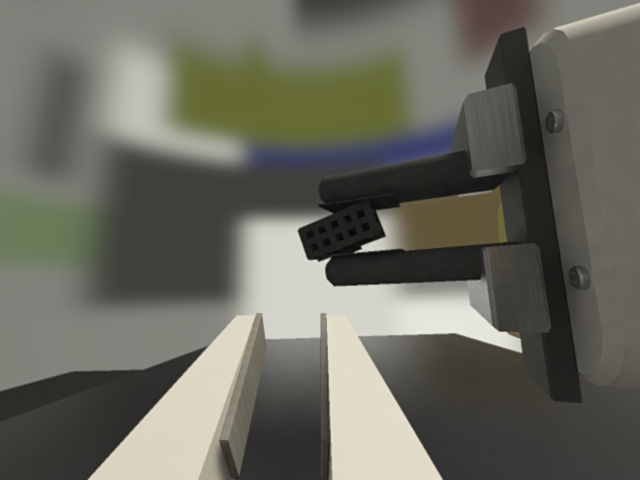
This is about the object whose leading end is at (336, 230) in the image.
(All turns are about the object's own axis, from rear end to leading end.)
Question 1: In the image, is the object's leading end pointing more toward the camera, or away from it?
toward

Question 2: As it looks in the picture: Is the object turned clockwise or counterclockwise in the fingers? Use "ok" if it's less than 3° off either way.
counterclockwise

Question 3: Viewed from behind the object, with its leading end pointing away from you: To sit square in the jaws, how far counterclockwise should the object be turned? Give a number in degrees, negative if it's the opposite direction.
16
